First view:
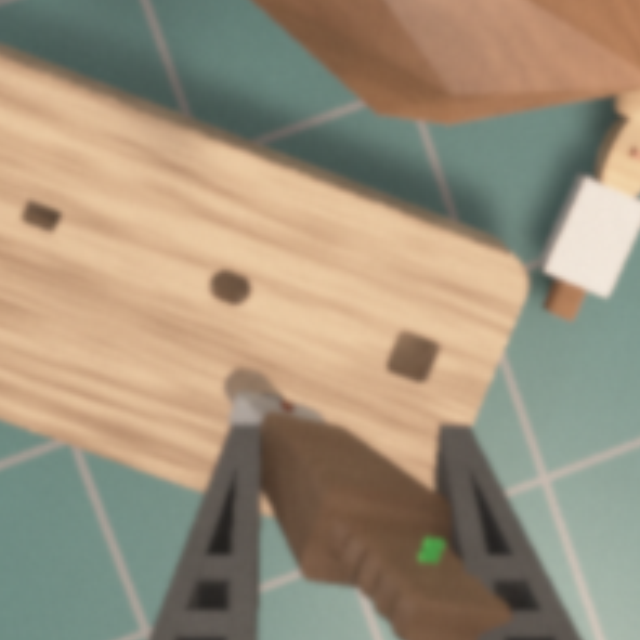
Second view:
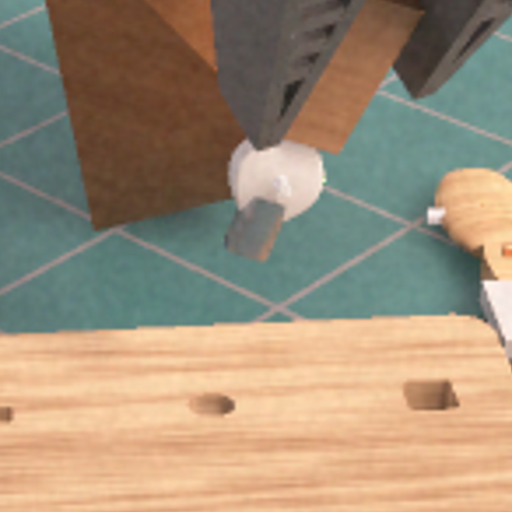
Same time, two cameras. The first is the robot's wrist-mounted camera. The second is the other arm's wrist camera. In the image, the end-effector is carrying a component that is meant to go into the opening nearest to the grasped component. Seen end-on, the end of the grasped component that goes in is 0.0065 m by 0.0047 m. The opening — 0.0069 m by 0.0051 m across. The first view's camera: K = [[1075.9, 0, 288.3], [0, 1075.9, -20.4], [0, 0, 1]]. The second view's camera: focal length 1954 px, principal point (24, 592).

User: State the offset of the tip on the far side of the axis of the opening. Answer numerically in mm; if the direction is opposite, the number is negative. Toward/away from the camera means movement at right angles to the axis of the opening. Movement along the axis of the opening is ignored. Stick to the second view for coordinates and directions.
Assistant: -2.5
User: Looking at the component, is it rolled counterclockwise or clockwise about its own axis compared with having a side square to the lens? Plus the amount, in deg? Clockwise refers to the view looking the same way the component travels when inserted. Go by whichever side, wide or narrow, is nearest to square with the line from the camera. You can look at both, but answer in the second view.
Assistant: Can't tell exactly from this view: probably between 1.0° clockwise and 30.0° counterclockwise. I'd look again from closer, or from another side.
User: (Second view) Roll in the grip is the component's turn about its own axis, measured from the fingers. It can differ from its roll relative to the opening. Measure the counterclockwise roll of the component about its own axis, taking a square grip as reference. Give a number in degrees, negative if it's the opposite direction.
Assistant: -22.3
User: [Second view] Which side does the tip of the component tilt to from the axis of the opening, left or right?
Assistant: Left
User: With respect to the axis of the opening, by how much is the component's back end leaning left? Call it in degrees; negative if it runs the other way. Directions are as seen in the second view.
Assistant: -17.8
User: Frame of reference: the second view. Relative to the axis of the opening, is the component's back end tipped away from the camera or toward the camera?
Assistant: Away
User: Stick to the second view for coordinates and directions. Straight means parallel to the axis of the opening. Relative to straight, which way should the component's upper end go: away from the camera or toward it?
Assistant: Its upper end should go toward the camera.
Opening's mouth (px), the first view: (230, 287)
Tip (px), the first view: (244, 385)
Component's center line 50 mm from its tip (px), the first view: (445, 612)
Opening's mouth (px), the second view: (211, 405)
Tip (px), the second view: (244, 250)
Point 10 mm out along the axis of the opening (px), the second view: (215, 347)
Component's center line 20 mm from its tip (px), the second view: (300, 115)
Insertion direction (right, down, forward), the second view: [0.02, 0.76, 0.65]
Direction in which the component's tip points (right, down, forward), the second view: [-0.31, 0.79, 0.52]
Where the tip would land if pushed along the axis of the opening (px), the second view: (234, 416)
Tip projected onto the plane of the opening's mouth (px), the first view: (239, 311)
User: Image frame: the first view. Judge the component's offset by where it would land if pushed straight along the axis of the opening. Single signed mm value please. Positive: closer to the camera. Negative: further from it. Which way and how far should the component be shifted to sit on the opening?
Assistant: 4.0
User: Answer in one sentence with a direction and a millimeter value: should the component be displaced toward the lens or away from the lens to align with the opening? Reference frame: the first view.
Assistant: It should be displaced 4.0 mm toward the lens.
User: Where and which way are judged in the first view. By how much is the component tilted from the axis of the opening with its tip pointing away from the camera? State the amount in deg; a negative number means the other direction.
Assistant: -2.9
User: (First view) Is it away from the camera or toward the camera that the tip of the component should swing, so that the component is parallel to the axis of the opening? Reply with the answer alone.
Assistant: Away
